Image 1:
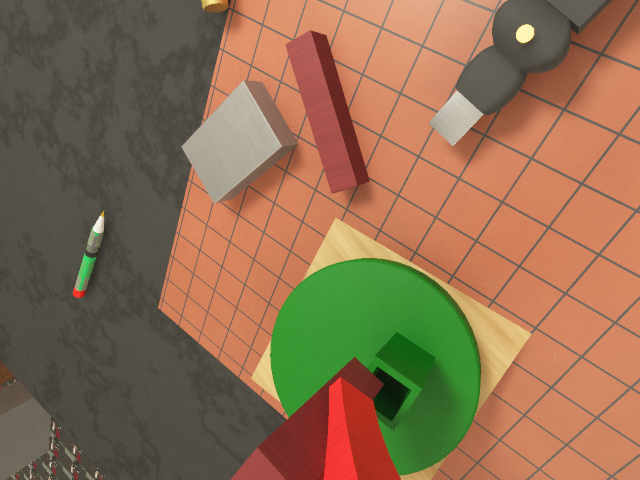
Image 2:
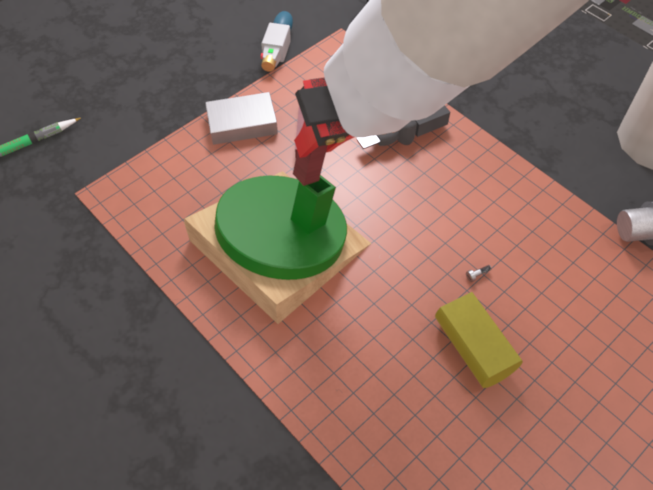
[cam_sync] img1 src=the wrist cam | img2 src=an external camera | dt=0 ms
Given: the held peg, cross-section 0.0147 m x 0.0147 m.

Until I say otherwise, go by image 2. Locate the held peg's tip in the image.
[305, 177]

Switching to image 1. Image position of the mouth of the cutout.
[384, 393]

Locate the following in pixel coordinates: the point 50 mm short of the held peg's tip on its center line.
[303, 445]

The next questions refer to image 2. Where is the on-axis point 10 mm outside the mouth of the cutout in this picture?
[320, 173]

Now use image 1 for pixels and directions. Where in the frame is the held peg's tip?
[357, 383]

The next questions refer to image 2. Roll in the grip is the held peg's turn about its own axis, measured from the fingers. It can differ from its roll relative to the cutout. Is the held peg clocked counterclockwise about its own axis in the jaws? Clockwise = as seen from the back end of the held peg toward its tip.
Yes

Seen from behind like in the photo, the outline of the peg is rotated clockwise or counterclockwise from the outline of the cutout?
clockwise

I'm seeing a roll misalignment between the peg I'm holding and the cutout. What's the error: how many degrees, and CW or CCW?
8.8° CW

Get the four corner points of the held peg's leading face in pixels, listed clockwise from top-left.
[292, 174], [307, 169], [318, 180], [303, 186]

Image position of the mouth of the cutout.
[317, 184]

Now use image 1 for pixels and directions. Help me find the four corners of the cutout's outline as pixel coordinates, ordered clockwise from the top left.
[377, 366], [411, 390], [391, 421], [358, 397]

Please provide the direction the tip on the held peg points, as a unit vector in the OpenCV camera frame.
[0.38, -0.02, 0.92]

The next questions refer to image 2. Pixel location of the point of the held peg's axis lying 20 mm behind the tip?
[310, 157]

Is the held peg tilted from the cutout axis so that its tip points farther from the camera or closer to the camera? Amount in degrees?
0.0 degrees

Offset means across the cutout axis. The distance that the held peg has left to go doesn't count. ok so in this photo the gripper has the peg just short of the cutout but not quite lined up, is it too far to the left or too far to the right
too far to the left

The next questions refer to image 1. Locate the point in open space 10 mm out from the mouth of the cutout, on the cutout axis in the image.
[377, 404]

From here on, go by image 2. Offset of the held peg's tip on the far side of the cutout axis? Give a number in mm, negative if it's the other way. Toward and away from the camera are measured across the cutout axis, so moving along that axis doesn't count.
4

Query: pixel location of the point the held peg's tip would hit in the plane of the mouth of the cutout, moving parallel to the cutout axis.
[305, 177]

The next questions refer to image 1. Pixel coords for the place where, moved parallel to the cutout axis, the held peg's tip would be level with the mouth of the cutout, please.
[357, 383]

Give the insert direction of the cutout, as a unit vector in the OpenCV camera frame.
[0.38, -0.02, 0.92]
